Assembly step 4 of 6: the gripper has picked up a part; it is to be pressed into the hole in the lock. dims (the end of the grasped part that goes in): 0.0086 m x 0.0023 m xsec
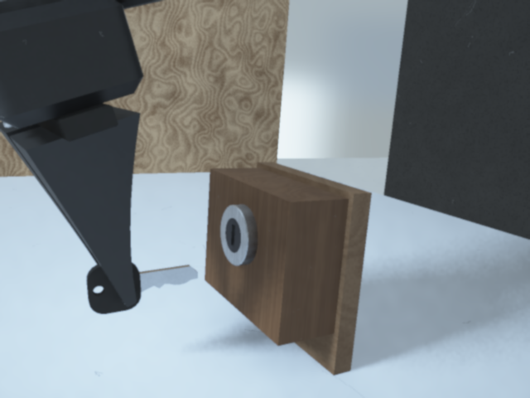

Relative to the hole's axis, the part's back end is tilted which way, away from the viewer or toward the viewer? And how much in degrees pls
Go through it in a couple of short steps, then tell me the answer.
Tip at [197, 274]
30 mm back along its center line: [121, 286]
If it were straight, that would be at [123, 283]
The difference has a component of 2.5 px away from the viewer
At about 0.65 px/mm, that's 2.5 / 0.65 = 3.8 mm
Its back end leans asin(3.8 / 30) = 7° that way, so its tip points toward the viewer
Final answer: 7 deg away
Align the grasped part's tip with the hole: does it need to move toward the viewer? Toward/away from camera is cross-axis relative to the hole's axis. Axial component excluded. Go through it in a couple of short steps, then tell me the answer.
Tip at [197, 274], hole at [233, 235]
Gap along the axis ≈ 15.3 mm
Pushed straight in, it lands at [230, 270]
Its miss has a component of 5.6 px away from the viewer
Scale that way ≈ 1.04 px/mm
Offset = 5.6 / 1.04 = 5.4 mm
Final answer: Yes
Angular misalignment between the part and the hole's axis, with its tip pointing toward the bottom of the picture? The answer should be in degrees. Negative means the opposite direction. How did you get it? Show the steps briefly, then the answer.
Tip at [197, 274]
30 mm back along its center line: [121, 286]
If it were straight, that would be at [123, 283]
The difference has a component of 2.6 px toward the bottom of the picture
At about 2.64 px/mm, that's 2.6 / 2.64 = 1.0 mm
Its back end leans asin(1.0 / 30) = 2° that way, so its tip points toward the top of the picture
Final answer: -2
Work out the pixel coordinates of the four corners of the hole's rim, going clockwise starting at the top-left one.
[232, 223], [235, 225], [233, 246], [230, 244]
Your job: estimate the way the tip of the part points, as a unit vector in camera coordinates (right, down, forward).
[0.92, -0.09, 0.38]
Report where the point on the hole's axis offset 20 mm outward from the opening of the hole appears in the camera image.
[187, 239]
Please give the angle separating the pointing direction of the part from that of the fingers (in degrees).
75
